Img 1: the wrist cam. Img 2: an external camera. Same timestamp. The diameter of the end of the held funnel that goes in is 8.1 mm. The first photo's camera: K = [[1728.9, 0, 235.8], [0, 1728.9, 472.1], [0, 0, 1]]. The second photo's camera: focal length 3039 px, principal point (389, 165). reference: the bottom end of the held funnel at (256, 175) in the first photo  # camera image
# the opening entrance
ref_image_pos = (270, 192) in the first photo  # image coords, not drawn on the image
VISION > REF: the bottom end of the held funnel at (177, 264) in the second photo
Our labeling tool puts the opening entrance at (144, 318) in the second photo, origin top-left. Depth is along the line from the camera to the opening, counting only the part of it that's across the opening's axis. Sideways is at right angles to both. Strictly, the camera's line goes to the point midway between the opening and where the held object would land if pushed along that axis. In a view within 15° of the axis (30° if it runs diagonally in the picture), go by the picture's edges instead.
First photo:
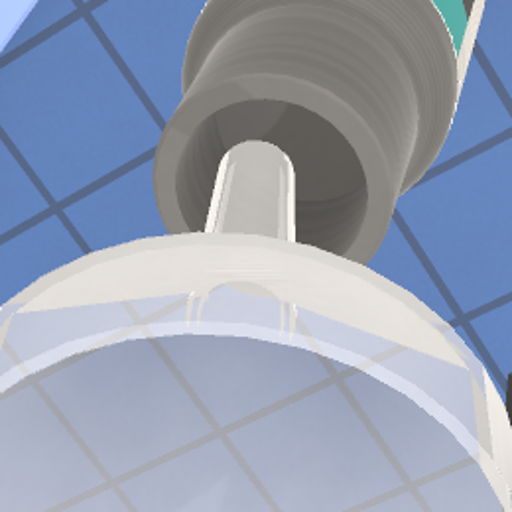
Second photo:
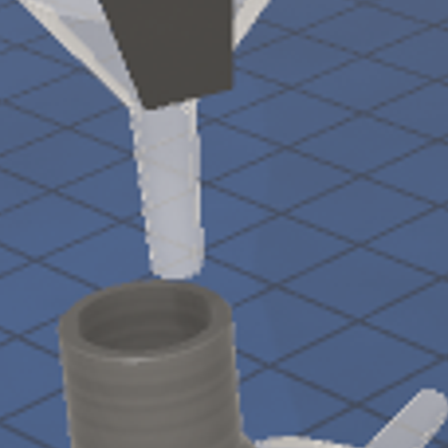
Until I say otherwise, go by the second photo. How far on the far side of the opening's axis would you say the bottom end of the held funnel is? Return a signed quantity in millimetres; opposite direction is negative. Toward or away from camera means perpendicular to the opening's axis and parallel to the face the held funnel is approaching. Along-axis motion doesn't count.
0.3
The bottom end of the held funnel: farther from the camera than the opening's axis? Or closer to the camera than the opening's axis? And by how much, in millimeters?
Farther, 0.3 mm
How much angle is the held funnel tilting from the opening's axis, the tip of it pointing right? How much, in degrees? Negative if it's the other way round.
0
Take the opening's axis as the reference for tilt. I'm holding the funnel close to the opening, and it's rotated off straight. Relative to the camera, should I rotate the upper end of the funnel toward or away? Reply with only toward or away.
away
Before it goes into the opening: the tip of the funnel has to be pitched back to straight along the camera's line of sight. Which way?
Toward the lens
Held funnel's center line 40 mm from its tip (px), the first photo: (228, 439)
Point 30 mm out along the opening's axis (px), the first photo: (194, 360)
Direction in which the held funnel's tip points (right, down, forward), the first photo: [0.06, -0.57, 0.82]
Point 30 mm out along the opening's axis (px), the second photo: (123, 100)
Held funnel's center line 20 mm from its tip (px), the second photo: (165, 130)
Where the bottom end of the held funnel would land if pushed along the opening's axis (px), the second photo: (181, 313)
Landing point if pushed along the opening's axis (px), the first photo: (271, 143)
